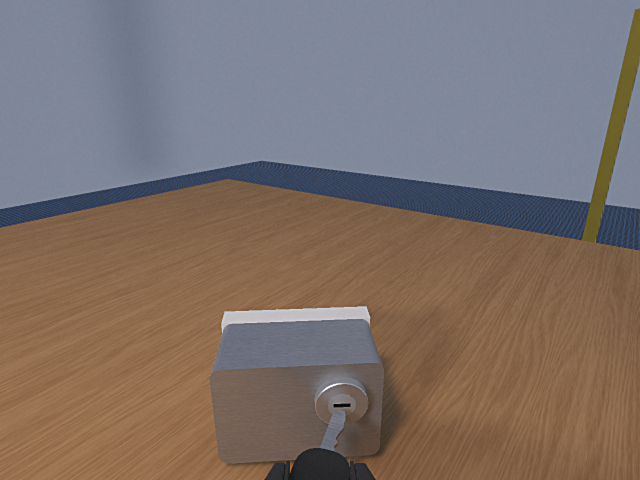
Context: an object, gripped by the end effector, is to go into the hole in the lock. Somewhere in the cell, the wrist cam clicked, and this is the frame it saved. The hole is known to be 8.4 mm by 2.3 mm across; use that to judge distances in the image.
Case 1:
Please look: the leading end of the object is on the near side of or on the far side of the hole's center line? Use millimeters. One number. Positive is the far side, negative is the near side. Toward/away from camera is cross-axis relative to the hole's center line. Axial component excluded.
+1.9
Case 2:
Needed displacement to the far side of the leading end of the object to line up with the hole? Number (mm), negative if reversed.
-1.9
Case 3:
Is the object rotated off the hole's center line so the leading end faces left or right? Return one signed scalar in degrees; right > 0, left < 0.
+21
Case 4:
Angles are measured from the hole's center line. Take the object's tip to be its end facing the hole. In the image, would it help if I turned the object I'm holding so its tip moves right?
No
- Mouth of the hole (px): (341, 405)
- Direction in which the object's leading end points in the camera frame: [0.30, -0.33, 0.90]
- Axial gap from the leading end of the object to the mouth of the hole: 2.5 mm
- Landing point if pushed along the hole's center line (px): (341, 408)
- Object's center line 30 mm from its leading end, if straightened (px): (350, 464)
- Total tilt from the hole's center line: 21°
